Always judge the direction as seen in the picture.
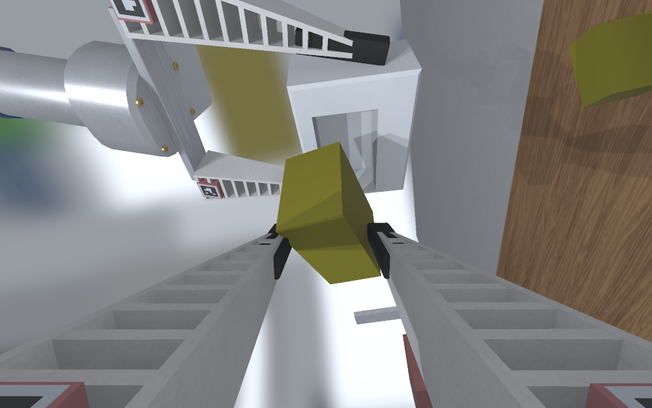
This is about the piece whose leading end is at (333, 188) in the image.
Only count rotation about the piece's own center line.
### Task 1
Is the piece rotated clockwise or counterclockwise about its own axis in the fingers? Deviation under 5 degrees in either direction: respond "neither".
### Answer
Counterclockwise
